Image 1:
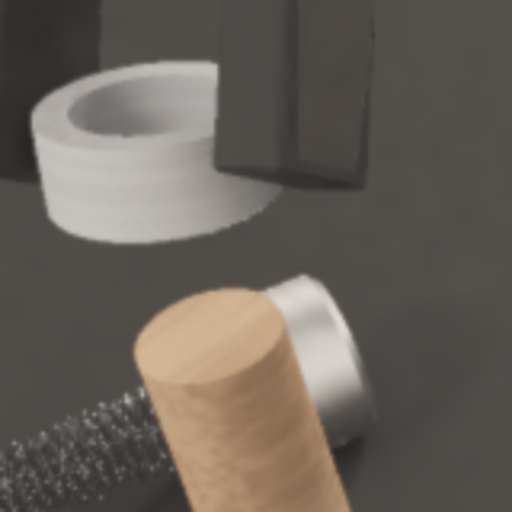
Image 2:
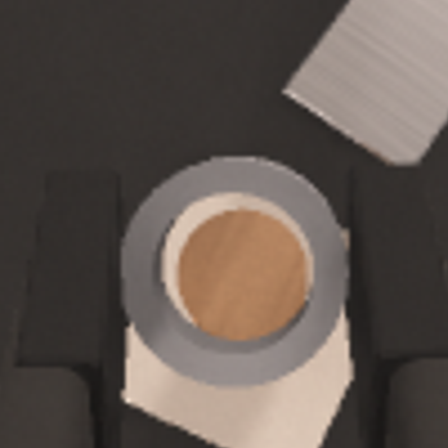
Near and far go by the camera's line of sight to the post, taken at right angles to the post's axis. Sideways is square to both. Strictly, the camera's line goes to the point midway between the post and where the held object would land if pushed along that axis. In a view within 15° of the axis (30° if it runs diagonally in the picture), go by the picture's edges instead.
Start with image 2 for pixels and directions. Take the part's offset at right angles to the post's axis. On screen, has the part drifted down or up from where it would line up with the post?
Down
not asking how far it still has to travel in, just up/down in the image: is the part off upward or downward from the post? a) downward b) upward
a
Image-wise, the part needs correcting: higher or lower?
Higher
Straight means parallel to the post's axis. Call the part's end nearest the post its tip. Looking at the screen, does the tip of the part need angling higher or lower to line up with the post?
Lower
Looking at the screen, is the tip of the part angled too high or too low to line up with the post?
Too high
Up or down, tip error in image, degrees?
Up 13.6°
